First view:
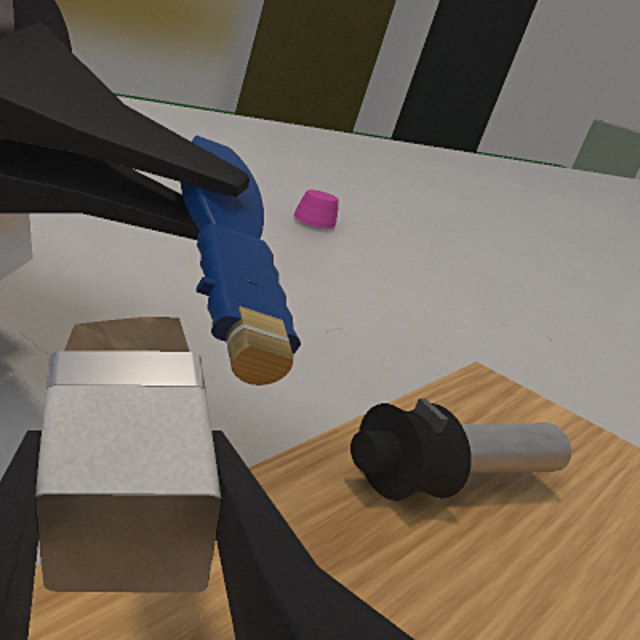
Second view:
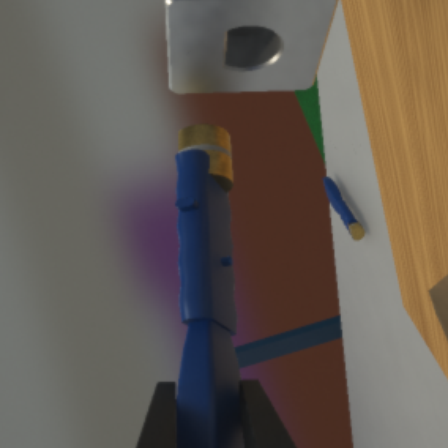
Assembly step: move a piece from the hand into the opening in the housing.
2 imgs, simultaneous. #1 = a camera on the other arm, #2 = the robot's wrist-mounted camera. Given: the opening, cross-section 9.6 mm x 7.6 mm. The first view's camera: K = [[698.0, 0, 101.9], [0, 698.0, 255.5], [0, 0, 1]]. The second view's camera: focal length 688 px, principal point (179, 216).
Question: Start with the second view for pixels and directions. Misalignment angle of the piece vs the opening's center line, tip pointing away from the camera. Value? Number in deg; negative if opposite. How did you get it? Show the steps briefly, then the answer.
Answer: Tip at (201, 137)
30 mm back along its center line: (209, 314)
If it were straight, that would be at (209, 314)
The difference has a component of 0.0 px further from the camera
At about 1.71 px/mm, that's 0.0 / 1.71 = 0.0 mm
Its tail end leans asin(0.0 / 30) = 0° that way
So: 0
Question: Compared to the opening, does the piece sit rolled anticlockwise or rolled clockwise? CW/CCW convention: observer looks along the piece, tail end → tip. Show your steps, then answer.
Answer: Across its tip, its midline runs from (182, 142) to (221, 133)
Matched to the opening, that would run from (180, 138) to (222, 137)
So it's rolled about 22° anticlockwise
So: anticlockwise
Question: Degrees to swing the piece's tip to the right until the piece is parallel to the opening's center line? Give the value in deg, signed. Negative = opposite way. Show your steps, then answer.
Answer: Tip at (201, 137)
30 mm back along its center line: (209, 314)
If it were straight, that would be at (209, 314)
The difference has a component of 0.0 px to the left
At about 6.72 px/mm, that's 0.0 / 6.72 = 0.0 mm
Its tail end leans asin(0.0 / 30) = 0° that way
So: 0
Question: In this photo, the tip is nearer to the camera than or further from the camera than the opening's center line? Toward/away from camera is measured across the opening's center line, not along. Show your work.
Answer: The second view: tip at (201, 137), opening at (246, 49)
The first view: tip at (262, 364), opening at (124, 401)
Let g be the gap along the axis, d the offset away from the second view's camera, and s the offset to the right in the second view
s ≈ -7.5 mm
In the second view it looks 13.4 mm out along the axis: 0.81 g + 0.59 d + 0.03 s = 13.4
In the first view it looks 20.9 mm across the axis (right is positive): 0.99 d - 0.1 s = 20.9
Solving: g = 2.0 mm, d = 20.4 mm
So: further
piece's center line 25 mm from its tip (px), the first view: (238, 264)
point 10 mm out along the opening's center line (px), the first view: (123, 355)
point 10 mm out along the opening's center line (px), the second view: (251, 111)
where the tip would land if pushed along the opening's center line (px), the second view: (201, 126)
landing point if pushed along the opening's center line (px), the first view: (265, 375)
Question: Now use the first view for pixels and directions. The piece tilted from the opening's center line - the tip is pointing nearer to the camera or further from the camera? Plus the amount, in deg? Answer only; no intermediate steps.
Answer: 0 degrees
